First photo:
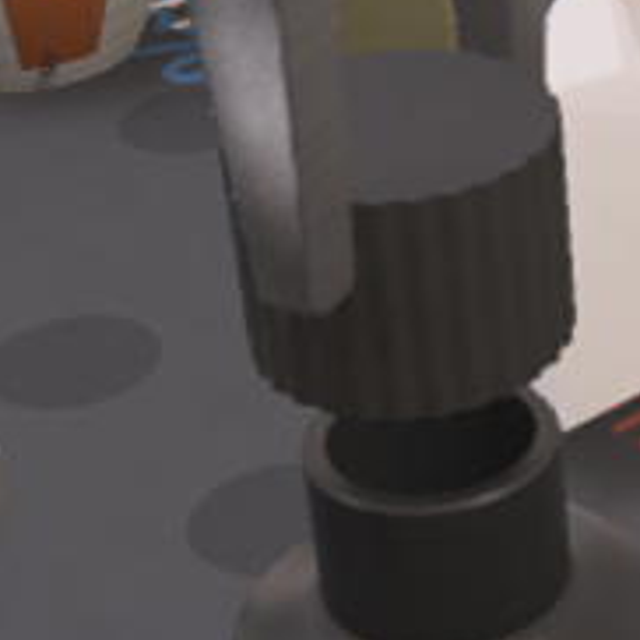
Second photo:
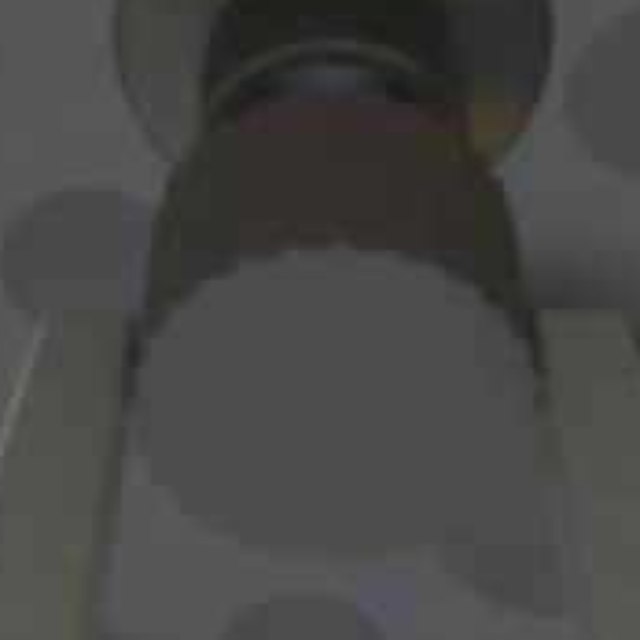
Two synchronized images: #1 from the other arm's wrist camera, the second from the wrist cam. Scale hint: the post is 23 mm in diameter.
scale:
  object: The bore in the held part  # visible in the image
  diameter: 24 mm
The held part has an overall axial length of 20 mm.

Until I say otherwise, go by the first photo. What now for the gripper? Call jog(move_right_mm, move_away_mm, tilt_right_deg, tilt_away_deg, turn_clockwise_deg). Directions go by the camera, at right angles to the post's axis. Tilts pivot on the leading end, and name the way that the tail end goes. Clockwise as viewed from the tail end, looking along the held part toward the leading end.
jog(0.5, -0.1, 0, 0, 0)
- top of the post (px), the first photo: (431, 433)
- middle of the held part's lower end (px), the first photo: (414, 329)
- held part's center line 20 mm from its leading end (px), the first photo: (390, 121)
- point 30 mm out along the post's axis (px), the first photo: (398, 129)
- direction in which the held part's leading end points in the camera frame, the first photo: [0.02, 0.85, 0.53]
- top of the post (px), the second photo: (332, 166)
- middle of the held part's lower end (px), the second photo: (334, 246)
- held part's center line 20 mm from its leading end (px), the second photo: (335, 414)
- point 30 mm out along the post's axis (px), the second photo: (331, 402)
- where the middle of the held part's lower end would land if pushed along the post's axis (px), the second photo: (334, 171)
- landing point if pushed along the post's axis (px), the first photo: (425, 433)
